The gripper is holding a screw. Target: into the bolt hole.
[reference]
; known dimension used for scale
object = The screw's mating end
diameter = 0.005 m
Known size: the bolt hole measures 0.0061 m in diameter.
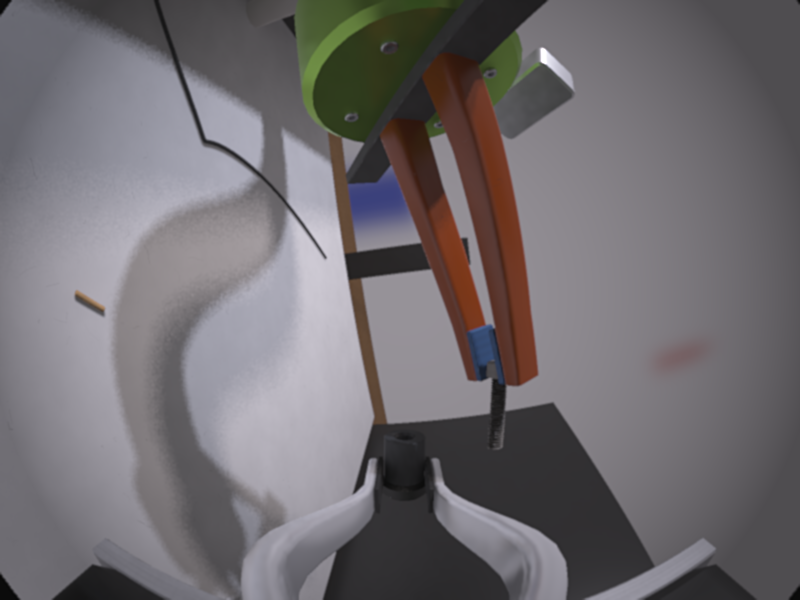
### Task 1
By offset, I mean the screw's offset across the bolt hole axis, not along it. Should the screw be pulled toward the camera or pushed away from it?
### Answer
pushed

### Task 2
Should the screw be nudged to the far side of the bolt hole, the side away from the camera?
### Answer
Yes

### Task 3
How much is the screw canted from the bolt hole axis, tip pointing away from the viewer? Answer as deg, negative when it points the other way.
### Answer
0

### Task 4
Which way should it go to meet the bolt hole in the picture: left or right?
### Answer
Left

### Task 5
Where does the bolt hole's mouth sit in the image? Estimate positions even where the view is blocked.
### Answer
[404, 436]

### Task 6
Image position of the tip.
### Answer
[494, 446]

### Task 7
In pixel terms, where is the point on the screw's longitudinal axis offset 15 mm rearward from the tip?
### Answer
[498, 401]

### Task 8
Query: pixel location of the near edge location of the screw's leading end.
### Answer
[495, 449]

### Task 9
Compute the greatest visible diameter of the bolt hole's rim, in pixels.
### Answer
17

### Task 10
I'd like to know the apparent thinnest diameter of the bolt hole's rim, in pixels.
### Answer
6

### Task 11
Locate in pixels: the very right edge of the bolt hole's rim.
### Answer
[413, 436]

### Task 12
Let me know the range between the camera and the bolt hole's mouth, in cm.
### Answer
11.3 cm

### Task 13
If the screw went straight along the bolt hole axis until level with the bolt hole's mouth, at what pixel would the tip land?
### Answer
[493, 454]

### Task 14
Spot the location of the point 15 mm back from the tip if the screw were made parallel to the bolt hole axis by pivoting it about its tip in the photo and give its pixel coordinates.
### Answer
[498, 401]
